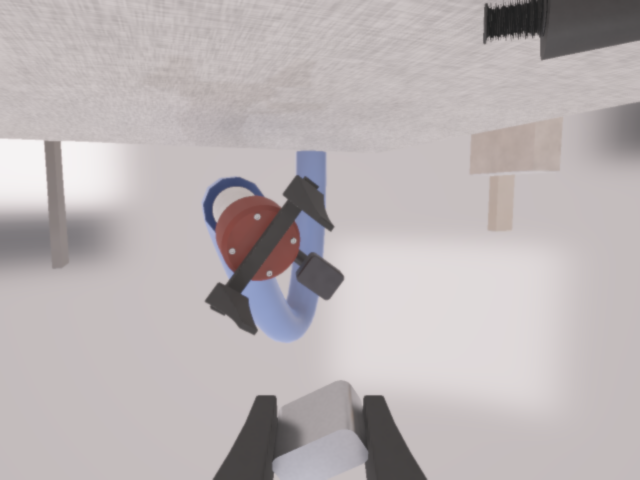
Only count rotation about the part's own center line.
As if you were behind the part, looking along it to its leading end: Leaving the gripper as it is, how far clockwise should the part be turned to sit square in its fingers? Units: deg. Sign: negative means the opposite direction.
30
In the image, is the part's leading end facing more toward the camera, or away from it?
away
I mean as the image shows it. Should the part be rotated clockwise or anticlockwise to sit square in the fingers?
clockwise
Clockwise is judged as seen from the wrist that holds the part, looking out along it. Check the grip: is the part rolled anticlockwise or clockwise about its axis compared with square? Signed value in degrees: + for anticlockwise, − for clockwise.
30
